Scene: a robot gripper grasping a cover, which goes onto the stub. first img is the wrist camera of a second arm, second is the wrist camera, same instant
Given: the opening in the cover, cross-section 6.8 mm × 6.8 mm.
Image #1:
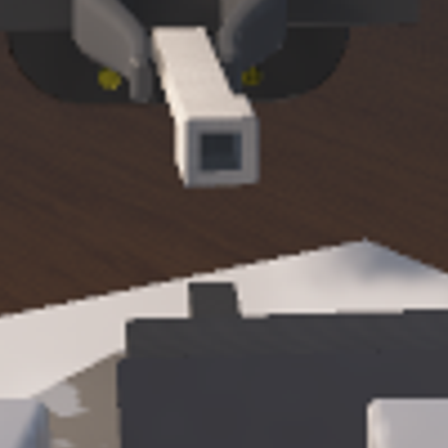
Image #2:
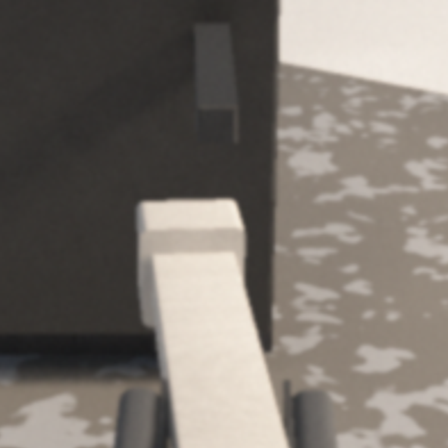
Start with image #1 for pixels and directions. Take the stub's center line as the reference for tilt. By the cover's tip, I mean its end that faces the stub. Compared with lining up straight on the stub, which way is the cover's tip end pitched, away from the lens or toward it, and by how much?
Away from the lens, 4°

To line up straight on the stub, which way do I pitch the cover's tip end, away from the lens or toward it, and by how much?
Toward the lens, 4°

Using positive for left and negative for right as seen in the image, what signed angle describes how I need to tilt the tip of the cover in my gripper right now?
3°

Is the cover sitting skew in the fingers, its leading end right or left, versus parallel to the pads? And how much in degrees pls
5° right

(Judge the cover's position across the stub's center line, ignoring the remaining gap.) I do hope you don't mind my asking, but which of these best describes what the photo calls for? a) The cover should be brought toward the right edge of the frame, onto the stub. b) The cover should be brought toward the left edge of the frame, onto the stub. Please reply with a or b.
b

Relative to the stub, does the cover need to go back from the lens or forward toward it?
Back from the lens, 3.6 mm.

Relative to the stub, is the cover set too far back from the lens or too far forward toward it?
Too far forward toward the lens, 3.6 mm.
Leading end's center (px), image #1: (220, 151)
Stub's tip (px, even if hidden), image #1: (211, 303)
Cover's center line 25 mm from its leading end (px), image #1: (203, 107)
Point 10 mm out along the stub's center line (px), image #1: (207, 280)
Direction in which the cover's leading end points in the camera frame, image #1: [0.15, 0.33, -0.93]
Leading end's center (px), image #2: (186, 247)
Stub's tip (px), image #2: (217, 125)
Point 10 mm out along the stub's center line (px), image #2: (219, 146)
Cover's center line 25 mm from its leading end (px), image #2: (201, 319)
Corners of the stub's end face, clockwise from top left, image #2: (201, 109), (234, 109), (234, 141), (201, 141)
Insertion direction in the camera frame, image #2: [-0.02, -0.49, 0.87]
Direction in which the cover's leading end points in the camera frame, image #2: [-0.08, -0.44, 0.90]
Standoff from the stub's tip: 62.8 mm
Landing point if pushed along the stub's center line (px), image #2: (184, 97)
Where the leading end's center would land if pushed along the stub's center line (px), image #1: (249, 270)

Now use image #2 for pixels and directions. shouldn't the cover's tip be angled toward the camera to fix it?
yes

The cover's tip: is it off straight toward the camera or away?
Away, by 3°.

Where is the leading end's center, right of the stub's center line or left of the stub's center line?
Left

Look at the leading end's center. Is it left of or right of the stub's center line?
Left
